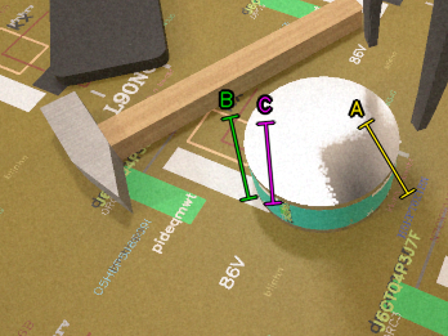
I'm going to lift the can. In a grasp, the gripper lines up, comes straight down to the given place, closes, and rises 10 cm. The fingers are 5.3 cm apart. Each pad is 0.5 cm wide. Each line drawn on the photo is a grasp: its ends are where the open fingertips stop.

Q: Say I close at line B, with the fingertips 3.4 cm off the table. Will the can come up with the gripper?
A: No.
